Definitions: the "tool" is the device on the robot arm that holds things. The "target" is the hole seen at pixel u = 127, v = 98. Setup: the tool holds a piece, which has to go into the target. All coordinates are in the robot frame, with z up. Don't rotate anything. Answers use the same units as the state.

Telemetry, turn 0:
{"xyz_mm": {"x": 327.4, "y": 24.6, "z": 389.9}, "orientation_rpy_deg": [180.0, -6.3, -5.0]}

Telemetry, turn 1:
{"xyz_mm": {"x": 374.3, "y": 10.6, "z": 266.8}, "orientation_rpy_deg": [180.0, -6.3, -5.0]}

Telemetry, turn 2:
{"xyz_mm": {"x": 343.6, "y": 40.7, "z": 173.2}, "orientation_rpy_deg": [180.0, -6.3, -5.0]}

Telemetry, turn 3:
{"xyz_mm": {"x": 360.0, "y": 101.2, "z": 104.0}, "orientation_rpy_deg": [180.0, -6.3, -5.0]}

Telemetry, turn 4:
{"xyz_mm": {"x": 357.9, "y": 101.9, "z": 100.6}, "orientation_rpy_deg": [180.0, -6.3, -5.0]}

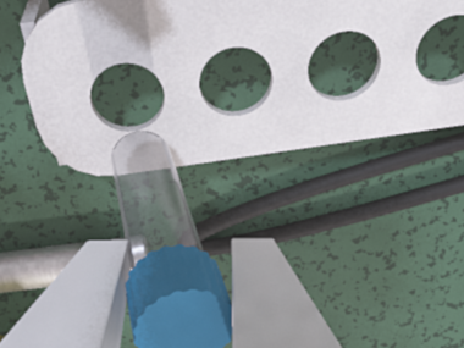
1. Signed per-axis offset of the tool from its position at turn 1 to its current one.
{"x": -16.4, "y": 91.3, "z": -166.2}
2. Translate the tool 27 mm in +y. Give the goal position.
{"x": 357.9, "y": 128.9, "z": 100.6}
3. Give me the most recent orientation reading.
[180.0, -6.3, -5.0]
